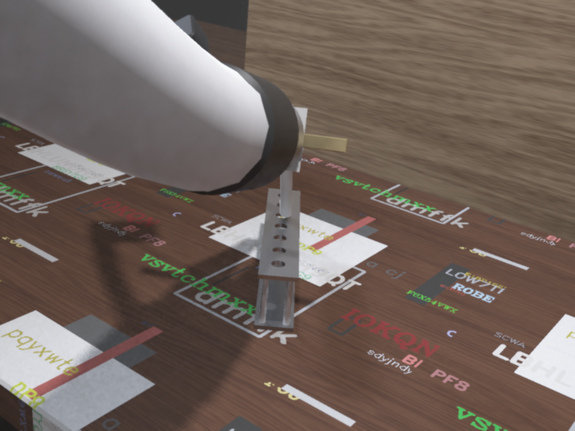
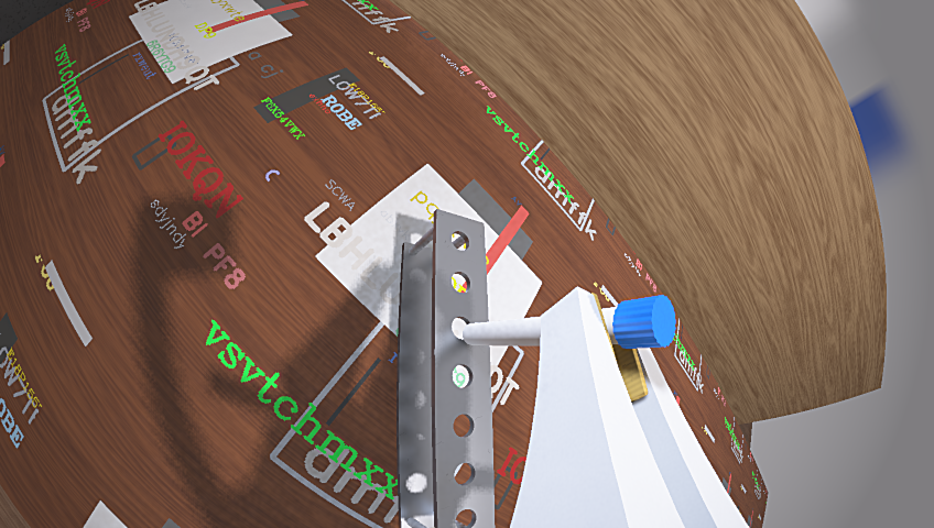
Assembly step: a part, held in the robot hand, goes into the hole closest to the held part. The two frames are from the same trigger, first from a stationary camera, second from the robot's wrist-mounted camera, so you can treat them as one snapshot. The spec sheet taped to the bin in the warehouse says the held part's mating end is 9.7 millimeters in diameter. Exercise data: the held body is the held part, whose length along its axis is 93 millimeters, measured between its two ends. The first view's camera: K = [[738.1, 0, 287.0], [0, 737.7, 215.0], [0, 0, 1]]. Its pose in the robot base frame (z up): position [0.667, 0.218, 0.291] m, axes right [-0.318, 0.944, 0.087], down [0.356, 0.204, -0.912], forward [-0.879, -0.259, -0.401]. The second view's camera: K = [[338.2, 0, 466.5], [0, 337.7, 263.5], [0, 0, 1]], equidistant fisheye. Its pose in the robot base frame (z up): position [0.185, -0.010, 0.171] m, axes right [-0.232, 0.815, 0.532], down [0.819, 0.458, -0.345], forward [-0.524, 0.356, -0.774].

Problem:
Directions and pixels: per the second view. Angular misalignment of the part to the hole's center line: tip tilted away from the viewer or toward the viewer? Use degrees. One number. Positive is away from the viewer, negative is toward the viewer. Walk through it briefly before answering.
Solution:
Tip at (471, 334)
50 mm back along its center line: (545, 331)
If it were straight, that would be at (552, 306)
The difference has a component of 12.9 px toward the viewer
At about 2.05 px/mm, that's 12.9 / 2.05 = 6.3 mm
Its rear end leans asin(6.3 / 50) = 7° that way, so its tip points away from the viewer
Final answer: 7

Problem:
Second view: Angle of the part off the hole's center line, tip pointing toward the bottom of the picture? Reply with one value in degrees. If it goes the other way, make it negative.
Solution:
-8

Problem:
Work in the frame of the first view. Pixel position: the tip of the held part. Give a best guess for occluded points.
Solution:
(285, 214)

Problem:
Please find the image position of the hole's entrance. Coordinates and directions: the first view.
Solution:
(281, 215)

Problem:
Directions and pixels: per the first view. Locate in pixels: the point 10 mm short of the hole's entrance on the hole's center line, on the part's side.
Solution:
(282, 204)

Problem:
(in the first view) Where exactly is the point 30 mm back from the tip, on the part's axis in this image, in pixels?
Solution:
(286, 183)

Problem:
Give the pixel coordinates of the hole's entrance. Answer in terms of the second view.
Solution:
(461, 327)

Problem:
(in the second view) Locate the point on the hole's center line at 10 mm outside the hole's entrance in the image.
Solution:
(474, 323)

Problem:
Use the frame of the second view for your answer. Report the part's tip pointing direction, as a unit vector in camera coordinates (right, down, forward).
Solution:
[-0.47, 0.20, 0.86]

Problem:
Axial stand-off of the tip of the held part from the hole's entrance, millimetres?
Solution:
2.4 mm

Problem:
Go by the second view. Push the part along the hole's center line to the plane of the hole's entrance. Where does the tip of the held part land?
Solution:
(468, 335)

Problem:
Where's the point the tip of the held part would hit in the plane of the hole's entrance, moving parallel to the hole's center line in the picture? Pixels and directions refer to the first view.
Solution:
(285, 217)

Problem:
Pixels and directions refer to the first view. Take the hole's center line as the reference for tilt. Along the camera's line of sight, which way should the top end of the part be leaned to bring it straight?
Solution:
Away from the camera

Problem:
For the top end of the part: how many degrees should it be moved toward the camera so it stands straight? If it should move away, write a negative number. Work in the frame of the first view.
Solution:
-10°
